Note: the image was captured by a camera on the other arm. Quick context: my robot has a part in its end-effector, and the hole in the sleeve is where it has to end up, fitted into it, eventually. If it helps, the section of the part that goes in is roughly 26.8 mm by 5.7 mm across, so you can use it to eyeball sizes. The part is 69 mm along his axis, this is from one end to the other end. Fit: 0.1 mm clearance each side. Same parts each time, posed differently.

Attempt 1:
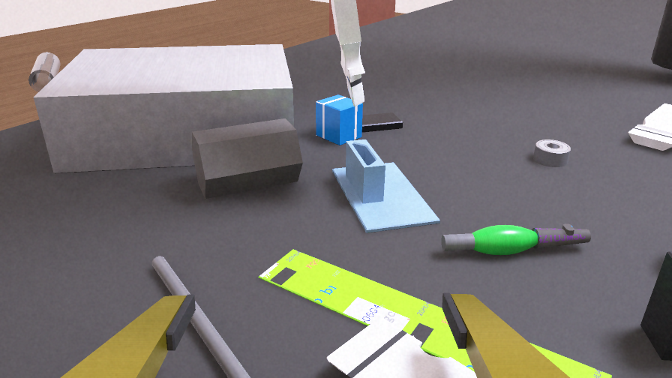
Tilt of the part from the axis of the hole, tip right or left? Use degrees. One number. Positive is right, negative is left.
9

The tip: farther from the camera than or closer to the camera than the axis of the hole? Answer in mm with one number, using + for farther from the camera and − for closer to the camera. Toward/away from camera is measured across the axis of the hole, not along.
1.1

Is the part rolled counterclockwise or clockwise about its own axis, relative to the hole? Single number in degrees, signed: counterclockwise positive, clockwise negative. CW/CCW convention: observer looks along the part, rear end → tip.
-10

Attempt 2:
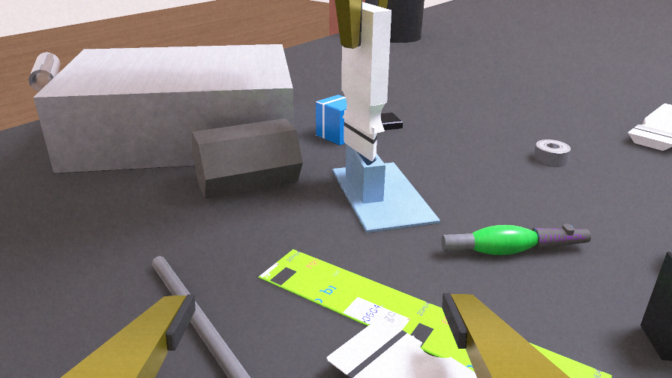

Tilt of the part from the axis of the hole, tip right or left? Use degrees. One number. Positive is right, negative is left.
0

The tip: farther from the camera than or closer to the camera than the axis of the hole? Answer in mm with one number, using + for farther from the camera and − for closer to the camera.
1.8

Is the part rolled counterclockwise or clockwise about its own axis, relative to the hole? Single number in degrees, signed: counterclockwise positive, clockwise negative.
16

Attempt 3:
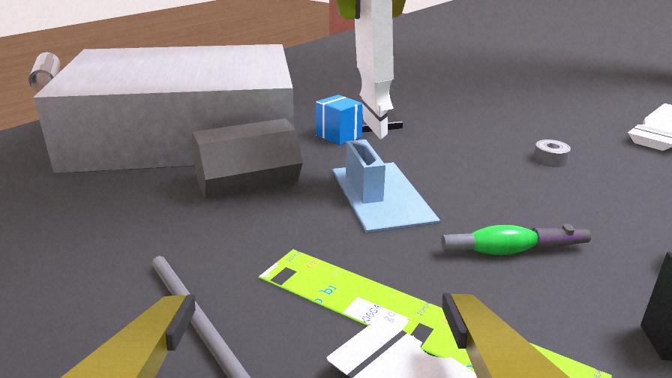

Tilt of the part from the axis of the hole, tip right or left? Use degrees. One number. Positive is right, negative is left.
5

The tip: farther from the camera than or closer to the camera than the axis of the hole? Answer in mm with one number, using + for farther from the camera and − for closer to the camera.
5.2

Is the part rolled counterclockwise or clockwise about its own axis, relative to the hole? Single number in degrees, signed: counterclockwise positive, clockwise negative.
1

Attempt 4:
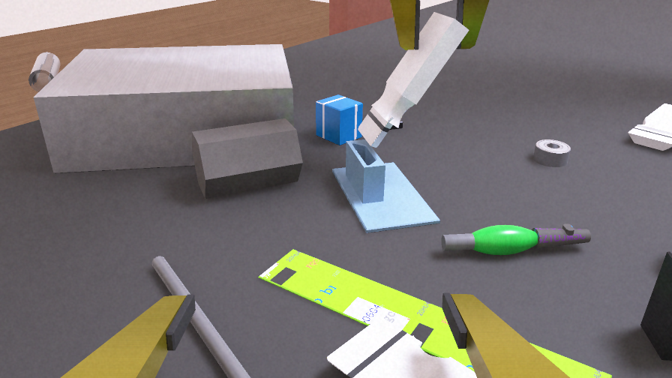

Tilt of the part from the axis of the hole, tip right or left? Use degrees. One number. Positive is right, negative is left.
-32

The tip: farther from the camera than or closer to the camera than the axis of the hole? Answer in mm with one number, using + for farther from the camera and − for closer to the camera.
8.1

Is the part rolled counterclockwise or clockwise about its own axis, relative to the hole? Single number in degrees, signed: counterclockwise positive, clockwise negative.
-4

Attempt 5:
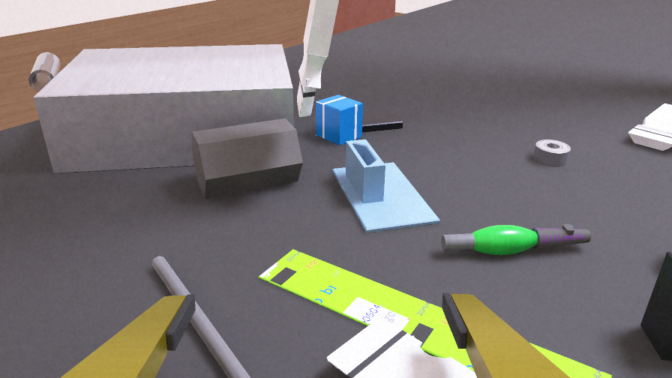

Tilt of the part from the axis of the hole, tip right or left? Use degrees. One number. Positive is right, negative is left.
-11

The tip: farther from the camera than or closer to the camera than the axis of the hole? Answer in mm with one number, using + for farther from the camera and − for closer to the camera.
-5.3

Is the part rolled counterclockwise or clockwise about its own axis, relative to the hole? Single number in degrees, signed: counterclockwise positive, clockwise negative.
-8

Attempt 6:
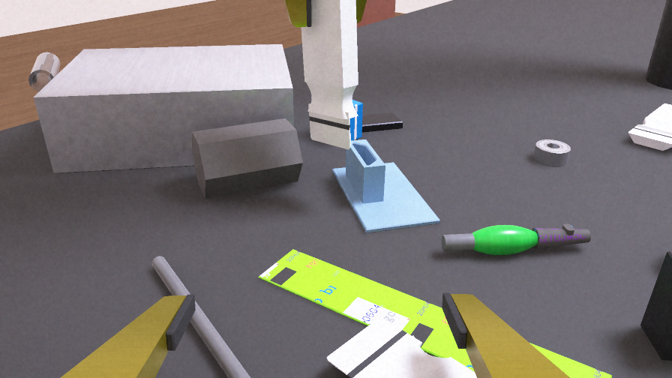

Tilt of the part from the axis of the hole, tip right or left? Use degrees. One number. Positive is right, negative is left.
3

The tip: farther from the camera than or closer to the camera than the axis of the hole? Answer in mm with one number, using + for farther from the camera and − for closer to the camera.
-10.7

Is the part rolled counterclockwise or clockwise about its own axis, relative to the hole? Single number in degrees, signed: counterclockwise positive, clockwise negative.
29
